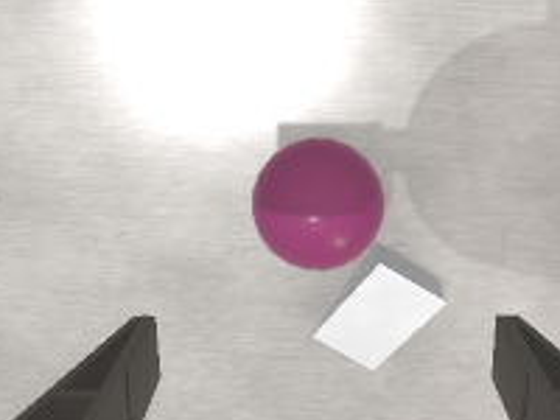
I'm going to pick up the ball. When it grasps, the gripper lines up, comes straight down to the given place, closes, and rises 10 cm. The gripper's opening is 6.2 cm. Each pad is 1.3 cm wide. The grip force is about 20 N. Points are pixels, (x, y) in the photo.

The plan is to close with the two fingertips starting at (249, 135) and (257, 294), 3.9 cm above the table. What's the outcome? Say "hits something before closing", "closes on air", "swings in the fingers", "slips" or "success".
slips
